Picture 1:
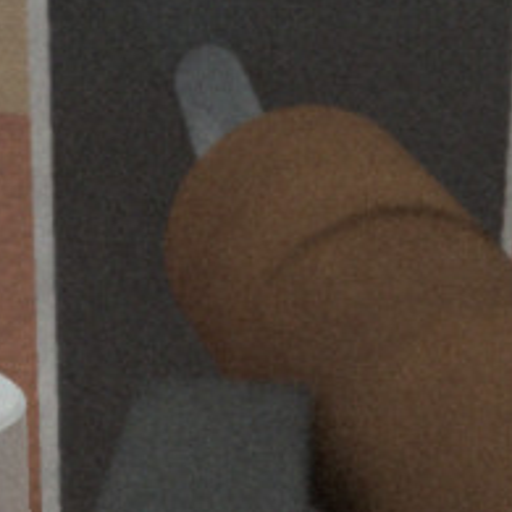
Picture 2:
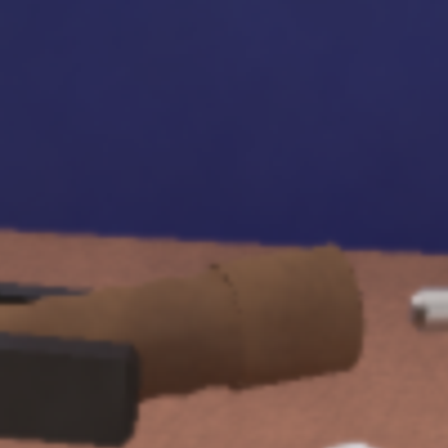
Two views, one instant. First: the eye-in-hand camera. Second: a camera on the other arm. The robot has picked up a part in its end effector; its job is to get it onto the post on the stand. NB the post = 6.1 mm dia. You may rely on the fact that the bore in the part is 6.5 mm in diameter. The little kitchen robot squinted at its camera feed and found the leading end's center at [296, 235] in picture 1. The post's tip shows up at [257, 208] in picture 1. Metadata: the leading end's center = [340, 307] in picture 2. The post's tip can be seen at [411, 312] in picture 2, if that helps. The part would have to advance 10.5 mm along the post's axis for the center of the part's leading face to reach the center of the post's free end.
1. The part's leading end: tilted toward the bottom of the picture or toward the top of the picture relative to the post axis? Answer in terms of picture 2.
Up

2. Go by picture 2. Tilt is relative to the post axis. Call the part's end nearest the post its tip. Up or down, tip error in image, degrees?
Up 8°

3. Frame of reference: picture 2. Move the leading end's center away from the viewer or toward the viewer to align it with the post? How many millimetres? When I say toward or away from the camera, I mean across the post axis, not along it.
Away, 2 mm

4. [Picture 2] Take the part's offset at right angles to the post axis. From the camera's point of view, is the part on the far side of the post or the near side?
The near side

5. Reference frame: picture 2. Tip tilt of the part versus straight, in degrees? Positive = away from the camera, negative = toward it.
+9°
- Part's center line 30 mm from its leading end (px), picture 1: [468, 452]
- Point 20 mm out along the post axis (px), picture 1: [290, 298]
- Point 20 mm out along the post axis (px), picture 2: [271, 315]
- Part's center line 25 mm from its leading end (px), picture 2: [168, 338]
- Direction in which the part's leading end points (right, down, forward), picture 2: [0.95, -0.21, 0.25]
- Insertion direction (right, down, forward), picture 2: [0.99, -0.04, 0.12]
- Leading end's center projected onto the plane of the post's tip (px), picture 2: [414, 306]
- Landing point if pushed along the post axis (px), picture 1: [278, 192]

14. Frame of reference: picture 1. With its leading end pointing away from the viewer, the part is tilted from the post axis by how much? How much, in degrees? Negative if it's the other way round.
-10

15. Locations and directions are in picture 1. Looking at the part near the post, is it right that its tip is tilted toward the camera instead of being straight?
Yes
